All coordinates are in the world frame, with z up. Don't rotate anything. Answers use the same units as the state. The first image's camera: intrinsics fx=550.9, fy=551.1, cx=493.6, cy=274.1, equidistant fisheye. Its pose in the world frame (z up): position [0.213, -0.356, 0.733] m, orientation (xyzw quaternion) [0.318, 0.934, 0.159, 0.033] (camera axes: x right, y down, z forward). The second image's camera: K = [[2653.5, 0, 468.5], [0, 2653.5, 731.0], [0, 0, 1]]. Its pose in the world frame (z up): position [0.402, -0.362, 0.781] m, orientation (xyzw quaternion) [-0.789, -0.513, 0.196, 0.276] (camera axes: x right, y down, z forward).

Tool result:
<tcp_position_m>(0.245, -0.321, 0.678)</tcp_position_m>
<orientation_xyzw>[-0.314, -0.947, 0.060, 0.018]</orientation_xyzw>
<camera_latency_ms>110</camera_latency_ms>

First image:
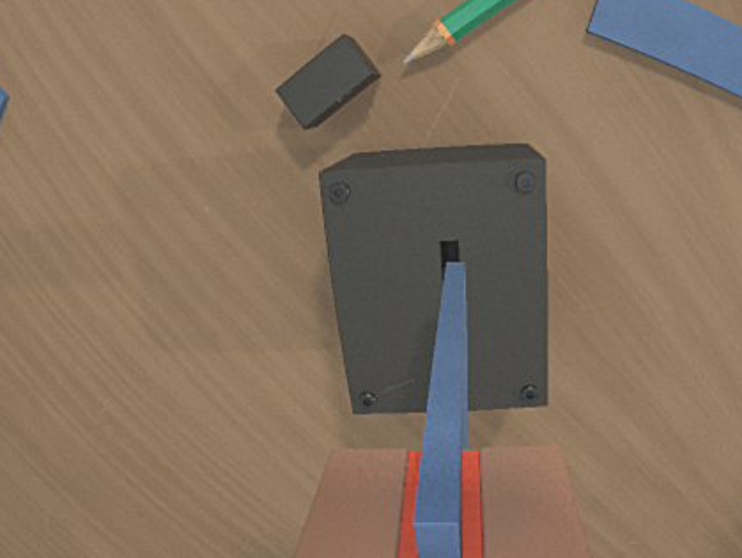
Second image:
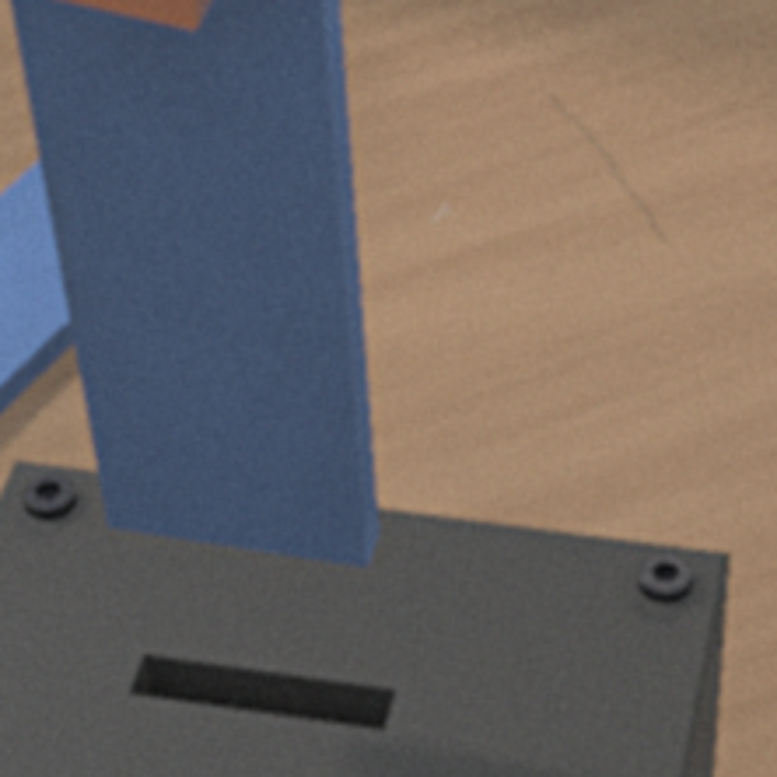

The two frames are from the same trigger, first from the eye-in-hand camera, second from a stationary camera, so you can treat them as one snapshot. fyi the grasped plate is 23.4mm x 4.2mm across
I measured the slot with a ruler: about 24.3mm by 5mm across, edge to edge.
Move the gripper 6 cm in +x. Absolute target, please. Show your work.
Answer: Now at (0.245, -0.321, 0.678)
Move by (0.060, 0.000, 0.000)
x: 0.245 + 0.060 = 0.305
y: -0.321 + 0.000 = -0.321
z: 0.678 + 0.000 = 0.678
Answer: (0.305, -0.321, 0.678)
